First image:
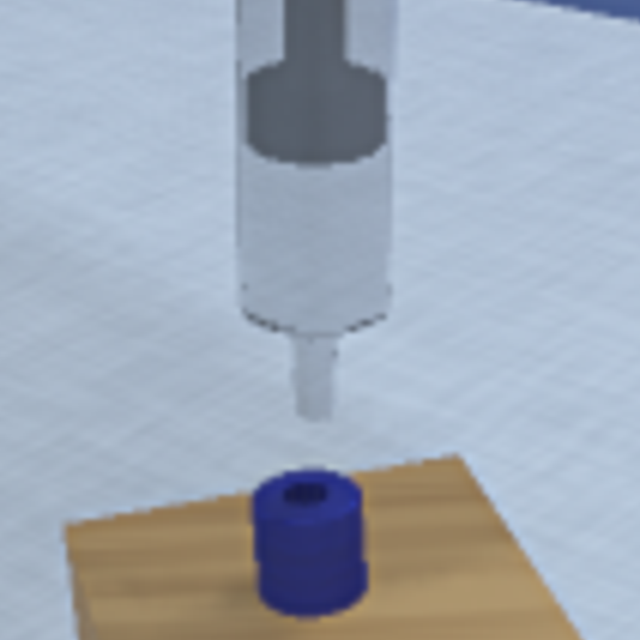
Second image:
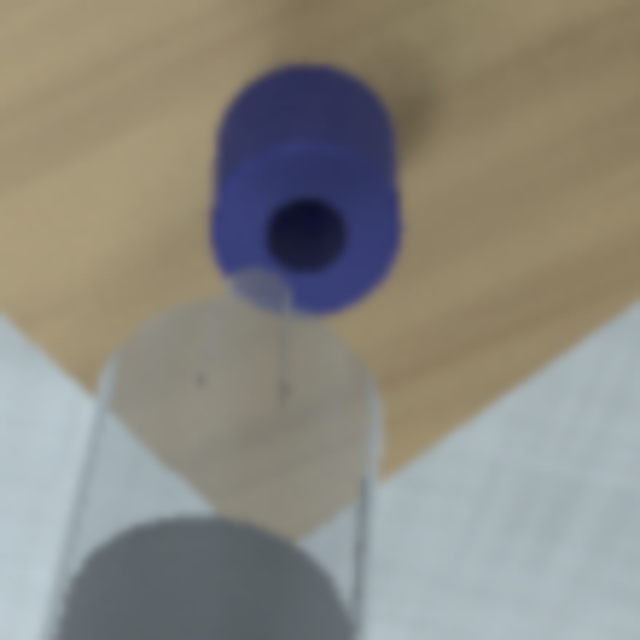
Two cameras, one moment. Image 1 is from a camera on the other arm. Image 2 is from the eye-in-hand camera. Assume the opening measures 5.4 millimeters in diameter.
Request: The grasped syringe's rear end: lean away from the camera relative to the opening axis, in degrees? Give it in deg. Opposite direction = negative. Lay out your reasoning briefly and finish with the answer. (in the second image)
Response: Tip at (256, 298)
30 mm back along its center line: (207, 620)
If it were straight, that would be at (249, 613)
The difference has a component of 8.8 px further from the camera
At about 16.3 px/mm, that's 8.8 / 16.3 = 0.5 mm
Its rear end leans asin(0.5 / 30) = 1° that way, so its tip points nearer to the camera
Final answer: 1

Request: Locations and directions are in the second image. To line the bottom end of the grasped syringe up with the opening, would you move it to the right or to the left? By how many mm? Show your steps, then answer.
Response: Tip at (256, 298), opening at (305, 236)
Gap along the axis ≈ 11.5 mm
Pushed straight in, it lands at (258, 206)
Its miss has a component of 47.9 px to the left
Scale that way ≈ 15.85 px/mm
Offset = 47.9 / 15.85 = 3.0 mm
Final answer: 3.0 mm right

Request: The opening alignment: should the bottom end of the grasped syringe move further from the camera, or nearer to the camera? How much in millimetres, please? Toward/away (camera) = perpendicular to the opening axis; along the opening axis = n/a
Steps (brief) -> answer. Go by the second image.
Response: The second image: tip at (256, 298), opening at (305, 236)
The first image: tip at (314, 412), opening at (305, 493)
Let g be the gap along the axis, d the offset away from the second image's camera, and s the offset to the right in the second image
s ≈ -3.0 mm
In the second image it looks 3.5 mm out along the axis: 0.47 g + 0.88 d + 0.02 s = 3.5
In the first image it looks 8.4 mm out along the axis: 0.88 g + 0.42 d + 0.24 s = 8.4
Solving: g = 11.3 mm, d = -2.0 mm
Final answer: 2.0 mm further

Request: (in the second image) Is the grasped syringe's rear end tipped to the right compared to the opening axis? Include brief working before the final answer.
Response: Tip at (256, 298)
30 mm back along its center line: (207, 620)
If it were straight, that would be at (249, 613)
The difference has a component of 41.9 px to the left
At about 20.69 px/mm, that's 41.9 / 20.69 = 2.0 mm
Its rear end leans asin(2.0 / 30) = 4° that way, so its tip points to the right
Final answer: no
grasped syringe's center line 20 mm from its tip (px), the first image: (314, 239)
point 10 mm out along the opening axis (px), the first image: (299, 412)
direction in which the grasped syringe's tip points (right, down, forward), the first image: [0.00, 0.89, 0.46]
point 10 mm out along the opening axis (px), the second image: (307, 316)
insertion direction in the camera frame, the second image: [0.05, -0.67, 0.74]
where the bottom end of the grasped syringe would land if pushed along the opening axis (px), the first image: (321, 507)

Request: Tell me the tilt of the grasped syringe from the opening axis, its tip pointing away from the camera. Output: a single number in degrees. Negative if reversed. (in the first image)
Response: 1
